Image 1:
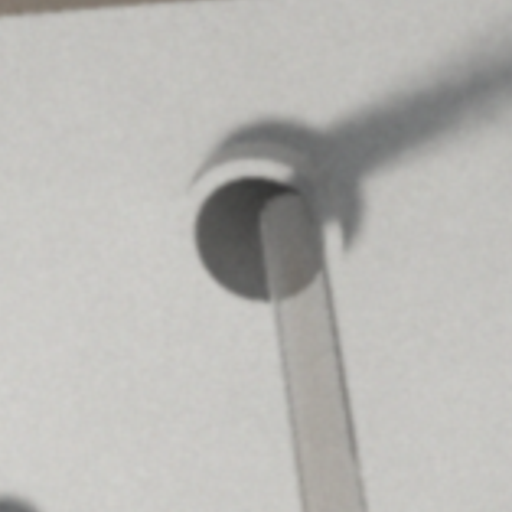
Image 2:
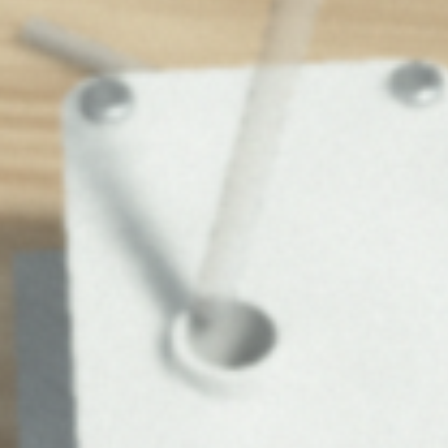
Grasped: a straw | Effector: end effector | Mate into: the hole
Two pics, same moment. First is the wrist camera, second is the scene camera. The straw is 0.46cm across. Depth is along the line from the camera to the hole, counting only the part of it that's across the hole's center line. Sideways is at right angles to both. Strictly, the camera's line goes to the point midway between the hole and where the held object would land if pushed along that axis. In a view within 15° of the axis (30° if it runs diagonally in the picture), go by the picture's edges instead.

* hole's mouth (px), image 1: (260, 240)
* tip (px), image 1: (290, 220)
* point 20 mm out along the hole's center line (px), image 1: (225, 352)
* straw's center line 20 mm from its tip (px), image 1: (315, 384)
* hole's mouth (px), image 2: (231, 334)
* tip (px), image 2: (211, 307)
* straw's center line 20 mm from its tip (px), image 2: (253, 155)
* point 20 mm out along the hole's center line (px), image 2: (232, 202)
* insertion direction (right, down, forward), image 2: [0.02, 0.61, 0.79]
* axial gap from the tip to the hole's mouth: 0.1 cm
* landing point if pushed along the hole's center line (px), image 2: (211, 315)
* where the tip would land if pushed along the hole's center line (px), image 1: (292, 213)
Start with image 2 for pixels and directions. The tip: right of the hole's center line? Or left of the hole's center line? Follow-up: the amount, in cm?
0.2 cm left
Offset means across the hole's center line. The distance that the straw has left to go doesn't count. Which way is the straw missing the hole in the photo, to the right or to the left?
It's missing it to the left.
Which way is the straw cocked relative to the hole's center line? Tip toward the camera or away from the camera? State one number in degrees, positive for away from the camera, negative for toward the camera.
-10
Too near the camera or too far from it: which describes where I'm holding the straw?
Too far from it.
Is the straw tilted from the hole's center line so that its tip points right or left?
left
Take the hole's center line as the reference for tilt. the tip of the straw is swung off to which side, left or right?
left
